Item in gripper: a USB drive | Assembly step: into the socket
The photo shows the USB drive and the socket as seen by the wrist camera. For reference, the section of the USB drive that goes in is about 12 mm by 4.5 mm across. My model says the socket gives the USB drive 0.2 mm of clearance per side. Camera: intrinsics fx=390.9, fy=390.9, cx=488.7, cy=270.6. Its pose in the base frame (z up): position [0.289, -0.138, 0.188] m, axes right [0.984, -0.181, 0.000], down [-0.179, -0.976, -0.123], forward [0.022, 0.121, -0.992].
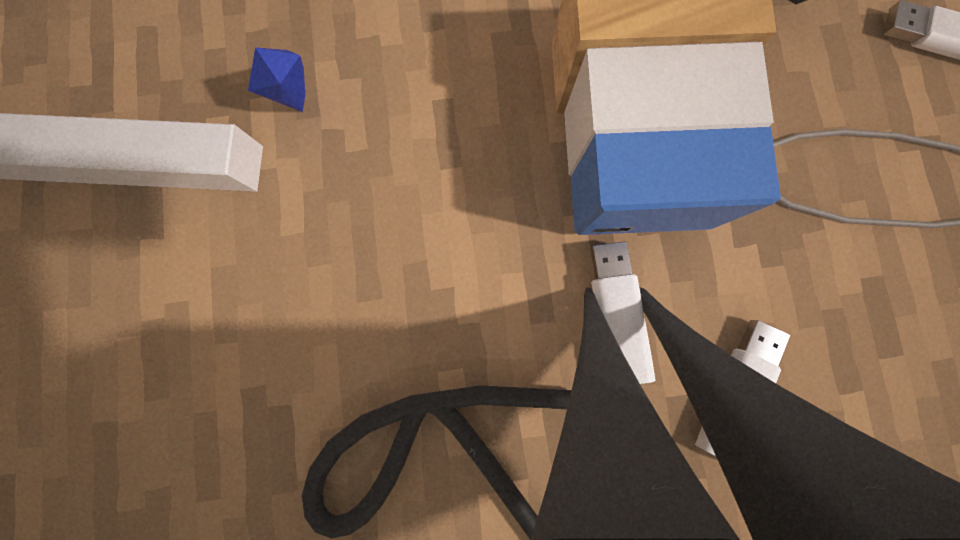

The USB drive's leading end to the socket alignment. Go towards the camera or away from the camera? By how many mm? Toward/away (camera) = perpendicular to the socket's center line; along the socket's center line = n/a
Towards, 5 mm
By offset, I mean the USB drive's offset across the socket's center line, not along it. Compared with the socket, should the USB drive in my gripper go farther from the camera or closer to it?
It should go closer to the camera.
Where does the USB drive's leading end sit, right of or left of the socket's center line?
Left
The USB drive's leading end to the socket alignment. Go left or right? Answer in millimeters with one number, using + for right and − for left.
2
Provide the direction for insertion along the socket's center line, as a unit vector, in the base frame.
[0.14, 0.99, 0.00]
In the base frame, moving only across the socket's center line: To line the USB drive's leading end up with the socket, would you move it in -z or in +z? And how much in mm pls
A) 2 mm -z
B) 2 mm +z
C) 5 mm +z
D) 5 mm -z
C
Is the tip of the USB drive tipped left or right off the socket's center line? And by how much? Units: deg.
Left, 5 deg
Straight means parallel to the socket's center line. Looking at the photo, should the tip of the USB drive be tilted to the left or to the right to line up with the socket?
To the right.
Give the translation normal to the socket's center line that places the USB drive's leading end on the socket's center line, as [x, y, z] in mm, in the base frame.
[0.2, 0.0, 4.8]
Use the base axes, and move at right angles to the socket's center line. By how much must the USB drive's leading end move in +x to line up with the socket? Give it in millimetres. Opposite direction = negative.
0
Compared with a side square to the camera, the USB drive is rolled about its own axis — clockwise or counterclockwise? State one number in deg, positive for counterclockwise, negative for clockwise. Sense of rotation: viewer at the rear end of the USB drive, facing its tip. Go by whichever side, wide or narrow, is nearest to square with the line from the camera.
-18
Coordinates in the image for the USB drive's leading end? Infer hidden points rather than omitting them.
(608, 244)
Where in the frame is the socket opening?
(612, 229)
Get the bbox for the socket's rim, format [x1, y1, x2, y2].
[592, 227, 632, 232]
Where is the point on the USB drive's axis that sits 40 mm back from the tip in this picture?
(627, 357)
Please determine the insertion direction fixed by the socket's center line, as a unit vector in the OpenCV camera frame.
[-0.04, -0.99, 0.12]
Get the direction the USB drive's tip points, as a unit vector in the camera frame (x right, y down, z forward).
[-0.13, -0.98, 0.12]
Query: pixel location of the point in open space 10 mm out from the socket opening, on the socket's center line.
(614, 258)
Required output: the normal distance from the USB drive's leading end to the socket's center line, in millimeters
5 mm
